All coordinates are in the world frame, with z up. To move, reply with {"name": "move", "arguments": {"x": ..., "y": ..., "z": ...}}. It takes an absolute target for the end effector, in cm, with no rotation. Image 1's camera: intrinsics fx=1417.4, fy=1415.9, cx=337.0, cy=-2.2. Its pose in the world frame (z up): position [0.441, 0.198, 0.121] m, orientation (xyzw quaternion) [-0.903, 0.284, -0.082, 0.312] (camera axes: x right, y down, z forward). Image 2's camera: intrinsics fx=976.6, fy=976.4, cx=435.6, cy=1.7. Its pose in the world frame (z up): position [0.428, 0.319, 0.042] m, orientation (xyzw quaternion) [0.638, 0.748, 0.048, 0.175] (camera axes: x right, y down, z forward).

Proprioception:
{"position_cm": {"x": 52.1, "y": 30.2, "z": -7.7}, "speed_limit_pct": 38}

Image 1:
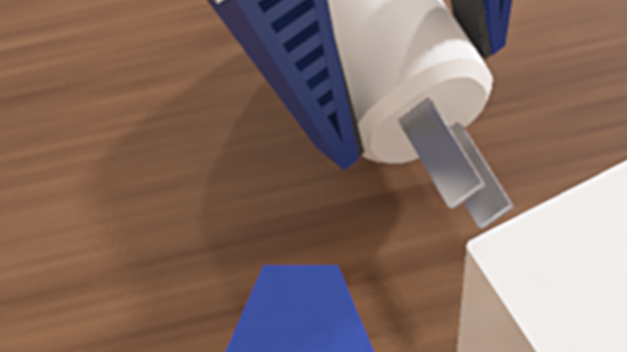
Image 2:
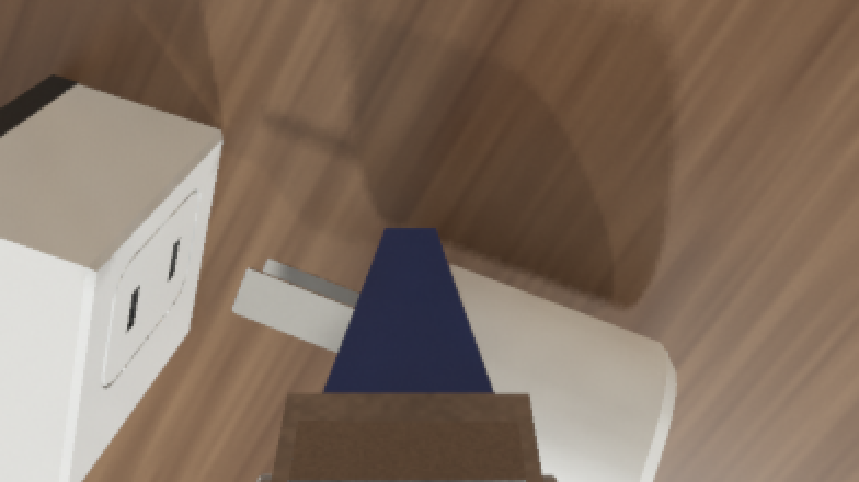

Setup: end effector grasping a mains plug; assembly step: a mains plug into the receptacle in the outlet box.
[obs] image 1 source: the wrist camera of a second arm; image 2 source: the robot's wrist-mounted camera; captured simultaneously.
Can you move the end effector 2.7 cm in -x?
{"name": "move", "arguments": {"x": 49.4, "y": 30.2, "z": -7.7}}
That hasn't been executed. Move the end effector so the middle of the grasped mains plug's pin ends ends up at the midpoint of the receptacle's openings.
{"name": "move", "arguments": {"x": 52.3, "y": 28.8, "z": -7.4}}
